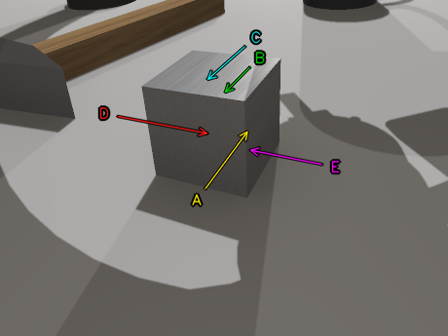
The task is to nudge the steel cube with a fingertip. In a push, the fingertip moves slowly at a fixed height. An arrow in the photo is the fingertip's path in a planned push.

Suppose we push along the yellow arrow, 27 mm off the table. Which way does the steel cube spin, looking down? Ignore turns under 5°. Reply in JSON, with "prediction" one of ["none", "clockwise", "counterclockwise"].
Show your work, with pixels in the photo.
The push goes from [205, 188] to [247, 131].
In the photo, it goes mostly up.
The center of mass is at [217, 117]. Projected to the push's height, it's at [216, 106].
The push's line passes right of the center of mass.
Pushing up, right of the center of mass, turns it counterclockwise.
Answer: {"prediction": "counterclockwise"}
